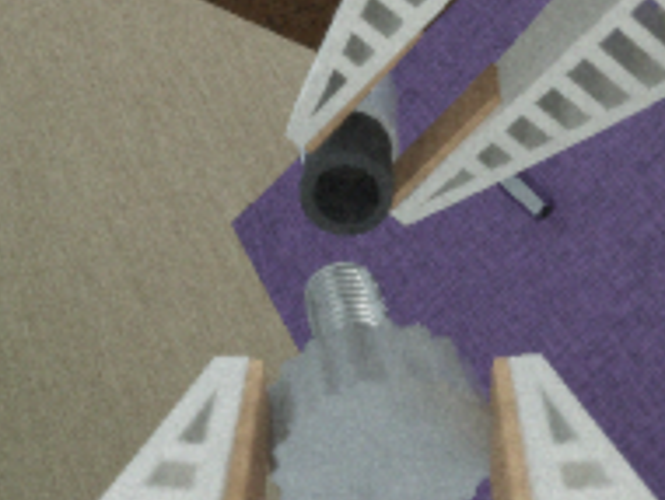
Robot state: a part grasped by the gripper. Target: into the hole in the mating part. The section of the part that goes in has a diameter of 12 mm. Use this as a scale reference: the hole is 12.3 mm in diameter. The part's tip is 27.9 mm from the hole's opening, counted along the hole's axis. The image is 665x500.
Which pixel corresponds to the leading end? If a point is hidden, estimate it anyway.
[341, 291]
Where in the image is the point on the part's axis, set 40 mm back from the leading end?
[386, 461]
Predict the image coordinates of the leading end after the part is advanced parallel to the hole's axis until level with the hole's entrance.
[346, 212]
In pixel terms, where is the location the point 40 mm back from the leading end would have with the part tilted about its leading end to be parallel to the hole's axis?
[329, 456]
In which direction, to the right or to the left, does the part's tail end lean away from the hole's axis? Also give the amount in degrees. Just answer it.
right, 10 degrees
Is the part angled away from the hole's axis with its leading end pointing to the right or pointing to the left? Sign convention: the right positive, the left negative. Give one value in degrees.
-10
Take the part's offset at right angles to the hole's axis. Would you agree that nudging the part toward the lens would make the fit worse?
No
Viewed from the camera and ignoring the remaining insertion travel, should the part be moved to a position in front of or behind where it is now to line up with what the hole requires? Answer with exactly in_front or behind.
in_front
